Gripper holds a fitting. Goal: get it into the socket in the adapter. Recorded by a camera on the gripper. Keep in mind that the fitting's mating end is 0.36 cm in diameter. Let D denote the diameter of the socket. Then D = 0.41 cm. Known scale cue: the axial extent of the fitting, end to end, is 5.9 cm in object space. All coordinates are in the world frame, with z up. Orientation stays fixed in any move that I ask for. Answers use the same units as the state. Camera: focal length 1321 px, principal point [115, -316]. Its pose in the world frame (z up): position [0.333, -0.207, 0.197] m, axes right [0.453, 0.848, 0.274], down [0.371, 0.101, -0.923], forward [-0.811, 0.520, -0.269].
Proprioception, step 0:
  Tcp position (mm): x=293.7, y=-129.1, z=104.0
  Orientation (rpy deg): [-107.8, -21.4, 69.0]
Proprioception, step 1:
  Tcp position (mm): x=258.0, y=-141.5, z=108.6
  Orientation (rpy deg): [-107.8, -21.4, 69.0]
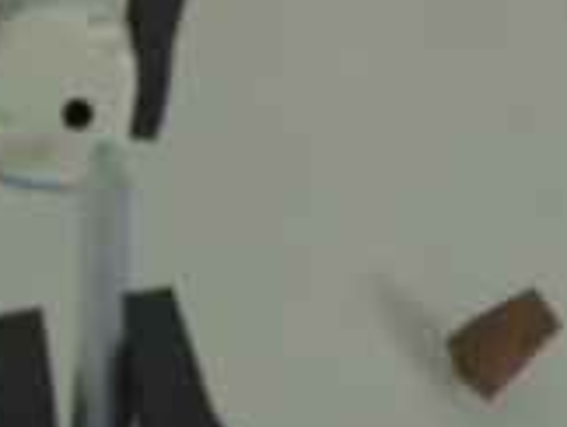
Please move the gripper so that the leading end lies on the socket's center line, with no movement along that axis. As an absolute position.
x=255.7, y=-144.8, z=110.5
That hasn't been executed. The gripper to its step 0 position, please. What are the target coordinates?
x=293.7, y=-129.1, z=104.0
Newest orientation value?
[-107.8, -21.4, 69.0]
